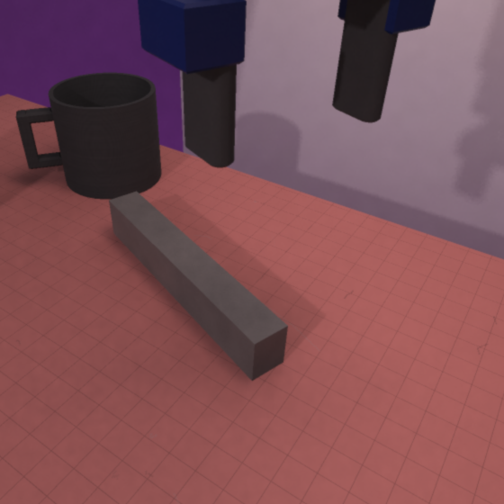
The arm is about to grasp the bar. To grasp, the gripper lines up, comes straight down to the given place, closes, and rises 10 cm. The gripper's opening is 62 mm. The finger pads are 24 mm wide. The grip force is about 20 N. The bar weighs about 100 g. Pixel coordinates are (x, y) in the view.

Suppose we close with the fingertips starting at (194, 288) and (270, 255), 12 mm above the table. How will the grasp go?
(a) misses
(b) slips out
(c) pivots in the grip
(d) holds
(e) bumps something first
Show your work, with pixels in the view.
Way in: a finger hits the bar at (184, 261).
Answer: e
